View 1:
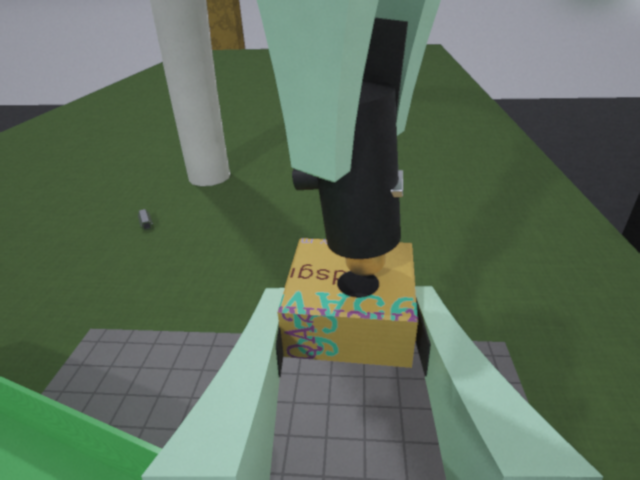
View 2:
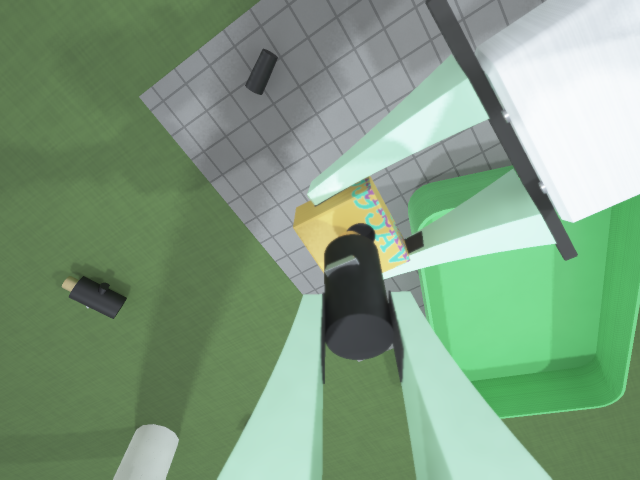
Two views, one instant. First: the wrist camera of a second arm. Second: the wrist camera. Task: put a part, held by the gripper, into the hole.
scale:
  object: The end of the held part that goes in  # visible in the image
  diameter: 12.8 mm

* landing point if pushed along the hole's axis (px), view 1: (365, 274)
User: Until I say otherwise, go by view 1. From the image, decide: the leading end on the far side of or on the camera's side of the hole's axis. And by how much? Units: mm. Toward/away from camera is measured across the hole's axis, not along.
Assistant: 4 mm to the far side
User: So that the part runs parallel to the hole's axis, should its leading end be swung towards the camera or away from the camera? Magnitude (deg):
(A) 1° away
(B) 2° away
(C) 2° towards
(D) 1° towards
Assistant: B
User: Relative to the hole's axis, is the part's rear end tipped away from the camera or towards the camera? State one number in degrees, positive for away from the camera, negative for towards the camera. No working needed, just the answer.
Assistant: +2
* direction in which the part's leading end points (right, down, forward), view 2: [0.00, -0.59, 0.81]
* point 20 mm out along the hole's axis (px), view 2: (363, 261)
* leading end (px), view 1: (365, 264)
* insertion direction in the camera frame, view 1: [0.05, 0.82, 0.57]
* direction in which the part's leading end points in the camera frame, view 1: [0.14, 0.84, 0.53]
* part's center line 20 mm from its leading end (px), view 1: (360, 210)
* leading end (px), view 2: (349, 241)
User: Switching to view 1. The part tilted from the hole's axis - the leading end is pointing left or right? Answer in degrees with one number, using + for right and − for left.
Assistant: +6
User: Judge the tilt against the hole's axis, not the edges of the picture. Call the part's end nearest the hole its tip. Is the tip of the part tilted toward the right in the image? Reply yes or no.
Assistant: yes
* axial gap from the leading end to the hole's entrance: 4 mm
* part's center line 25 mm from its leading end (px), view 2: (353, 280)
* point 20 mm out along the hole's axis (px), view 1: (358, 231)
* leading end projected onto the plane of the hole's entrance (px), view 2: (349, 236)
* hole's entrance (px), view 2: (360, 236)
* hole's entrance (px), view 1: (358, 283)
